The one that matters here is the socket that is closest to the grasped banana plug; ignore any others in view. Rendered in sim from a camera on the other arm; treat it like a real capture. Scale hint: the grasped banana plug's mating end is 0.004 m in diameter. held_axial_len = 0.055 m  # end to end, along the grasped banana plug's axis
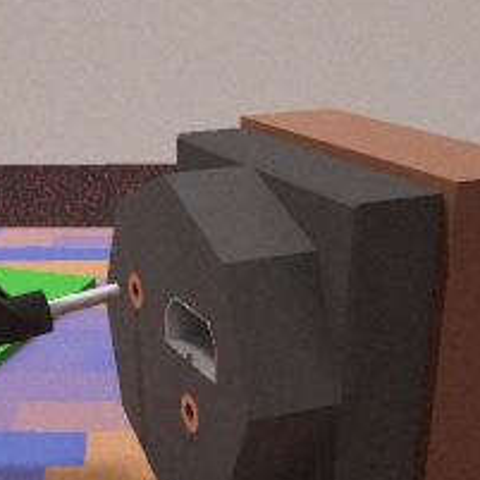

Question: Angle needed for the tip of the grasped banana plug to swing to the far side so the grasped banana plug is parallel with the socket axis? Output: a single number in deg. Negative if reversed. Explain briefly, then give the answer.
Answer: Tip at [119, 291]
20 mm back along its center line: [38, 313]
If it were straight, that would be at [37, 303]
The difference has a component of 1.6 px to the far side
At about 1.08 px/mm, that's 1.6 / 1.08 = 1.5 mm
Its back end leans asin(1.5 / 20) = 4° that way, so its tip points to the near side
=> 4
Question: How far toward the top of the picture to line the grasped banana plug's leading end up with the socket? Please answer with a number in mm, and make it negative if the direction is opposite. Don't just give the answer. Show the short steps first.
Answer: Tip at [119, 291], socket at [135, 290]
Gap along the axis ≈ 3.6 mm
Pushed straight in, it lands at [133, 288]
Its miss has a component of 2.3 px toward the top of the picture
Scale that way ≈ 4.24 px/mm
Offset = 2.3 / 4.24 = 0.5 mm
=> -0.5
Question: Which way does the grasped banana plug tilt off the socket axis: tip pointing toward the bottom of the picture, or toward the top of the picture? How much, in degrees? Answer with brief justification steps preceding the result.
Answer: Tip at [119, 291]
20 mm back along its center line: [38, 313]
If it were straight, that would be at [37, 303]
The difference has a component of 9.8 px toward the bottom of the picture
At about 4.37 px/mm, that's 9.8 / 4.37 = 2.2 mm
Its back end leans asin(2.2 / 20) = 6° that way, so its tip points toward the top of the picture
=> 6 degrees up
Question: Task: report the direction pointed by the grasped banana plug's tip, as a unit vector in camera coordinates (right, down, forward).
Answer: [0.93, -0.26, 0.25]
